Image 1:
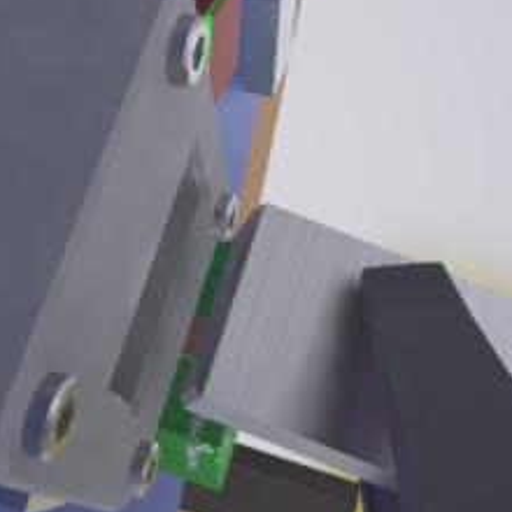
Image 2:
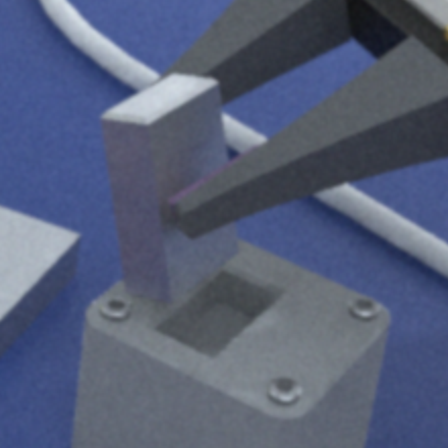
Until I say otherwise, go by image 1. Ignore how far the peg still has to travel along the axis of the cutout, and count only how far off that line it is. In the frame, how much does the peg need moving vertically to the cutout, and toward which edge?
1 mm, toward the top edge
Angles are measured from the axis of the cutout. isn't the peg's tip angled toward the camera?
yes
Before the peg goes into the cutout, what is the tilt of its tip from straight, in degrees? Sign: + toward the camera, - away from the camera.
+16°
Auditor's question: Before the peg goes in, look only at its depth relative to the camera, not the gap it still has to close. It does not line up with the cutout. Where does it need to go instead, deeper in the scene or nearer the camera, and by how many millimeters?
Nearer the camera, 8 mm
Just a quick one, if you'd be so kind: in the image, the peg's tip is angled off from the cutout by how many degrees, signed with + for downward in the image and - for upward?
-6°
